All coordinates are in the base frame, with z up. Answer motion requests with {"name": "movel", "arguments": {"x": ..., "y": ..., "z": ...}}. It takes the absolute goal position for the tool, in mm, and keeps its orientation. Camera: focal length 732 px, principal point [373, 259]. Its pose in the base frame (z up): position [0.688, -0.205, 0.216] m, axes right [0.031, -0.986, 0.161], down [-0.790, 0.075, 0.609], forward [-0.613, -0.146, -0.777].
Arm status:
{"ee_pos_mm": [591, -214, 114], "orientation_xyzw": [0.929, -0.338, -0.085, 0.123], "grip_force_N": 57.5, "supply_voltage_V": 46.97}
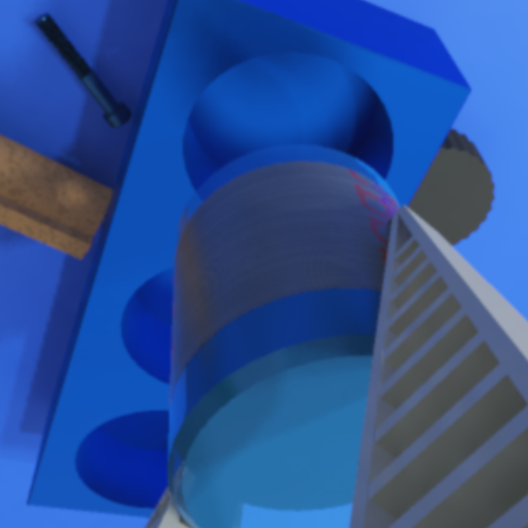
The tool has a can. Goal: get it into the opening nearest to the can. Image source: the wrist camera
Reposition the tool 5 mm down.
{"name": "movel", "arguments": {"x": 591, "y": -214, "z": 109}}

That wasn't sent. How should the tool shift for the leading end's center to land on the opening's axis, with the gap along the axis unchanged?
{"name": "movel", "arguments": {"x": 590, "y": -217, "z": 114}}
